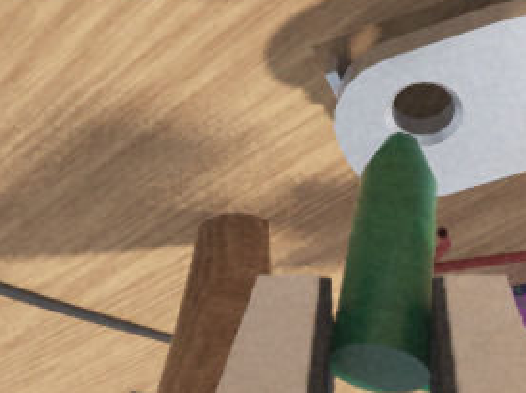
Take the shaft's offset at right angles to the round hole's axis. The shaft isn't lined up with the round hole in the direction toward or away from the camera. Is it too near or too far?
Too near

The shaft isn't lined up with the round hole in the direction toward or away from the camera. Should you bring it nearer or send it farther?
Farther

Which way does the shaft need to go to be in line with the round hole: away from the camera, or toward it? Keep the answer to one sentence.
It needs to go away from the camera.

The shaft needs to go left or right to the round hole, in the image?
Right

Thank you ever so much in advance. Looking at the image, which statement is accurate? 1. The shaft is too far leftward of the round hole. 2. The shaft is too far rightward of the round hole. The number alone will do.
1

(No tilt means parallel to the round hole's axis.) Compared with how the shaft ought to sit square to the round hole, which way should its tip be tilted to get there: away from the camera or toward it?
Away from the camera

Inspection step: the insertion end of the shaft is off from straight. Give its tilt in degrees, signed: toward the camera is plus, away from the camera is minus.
8°

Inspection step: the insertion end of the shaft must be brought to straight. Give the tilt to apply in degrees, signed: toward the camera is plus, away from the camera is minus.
-8°

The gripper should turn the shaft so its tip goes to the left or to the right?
So the tip goes to the left.
